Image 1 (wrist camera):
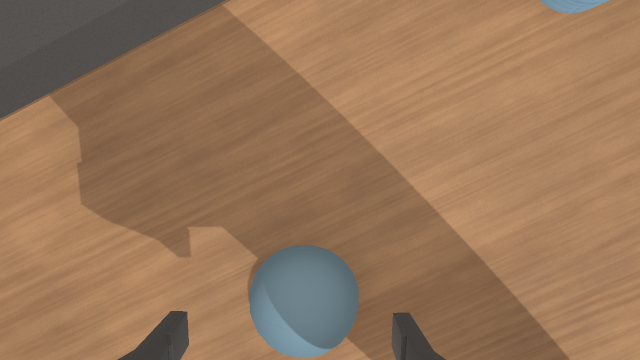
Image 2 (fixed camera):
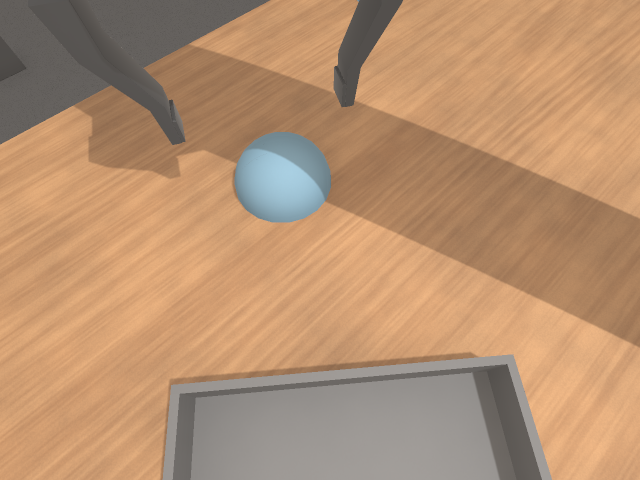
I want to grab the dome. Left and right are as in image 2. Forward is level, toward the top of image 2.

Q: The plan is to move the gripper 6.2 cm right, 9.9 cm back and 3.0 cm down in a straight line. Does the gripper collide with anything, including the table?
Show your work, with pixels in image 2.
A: Path of the gripper's tip: [262, 114] to [380, 304]
Height above the table: 4.9 cm to 1.8 cm
Nothing is in the way.
Answer: No.
